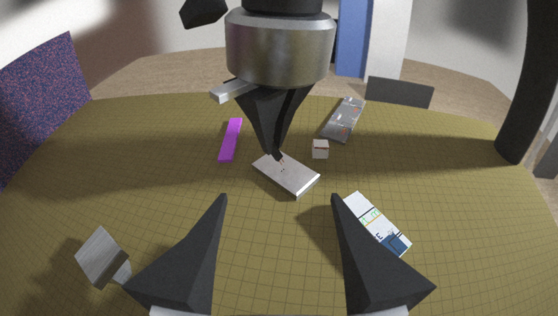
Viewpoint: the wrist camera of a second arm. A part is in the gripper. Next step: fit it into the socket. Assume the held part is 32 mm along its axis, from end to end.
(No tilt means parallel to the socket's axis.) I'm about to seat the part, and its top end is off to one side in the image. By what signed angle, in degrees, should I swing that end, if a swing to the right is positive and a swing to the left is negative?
25°

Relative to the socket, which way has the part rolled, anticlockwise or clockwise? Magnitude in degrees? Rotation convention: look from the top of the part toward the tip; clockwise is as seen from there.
Unclear from this view: somewhere between 35 degrees clockwise and 42 degrees anticlockwise. A closer look or another angle would help.

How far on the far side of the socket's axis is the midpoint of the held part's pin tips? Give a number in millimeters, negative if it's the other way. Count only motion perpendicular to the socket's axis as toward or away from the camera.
0.7

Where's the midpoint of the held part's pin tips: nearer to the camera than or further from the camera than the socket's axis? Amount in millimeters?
0.7 mm further

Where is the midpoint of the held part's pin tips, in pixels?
(282, 163)

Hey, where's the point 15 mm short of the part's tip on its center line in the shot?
(276, 153)

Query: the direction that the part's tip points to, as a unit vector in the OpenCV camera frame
[0.45, 0.65, 0.61]

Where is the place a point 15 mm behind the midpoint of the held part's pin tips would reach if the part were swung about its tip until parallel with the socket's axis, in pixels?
(282, 152)

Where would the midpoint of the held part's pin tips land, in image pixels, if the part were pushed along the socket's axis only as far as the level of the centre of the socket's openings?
(283, 169)
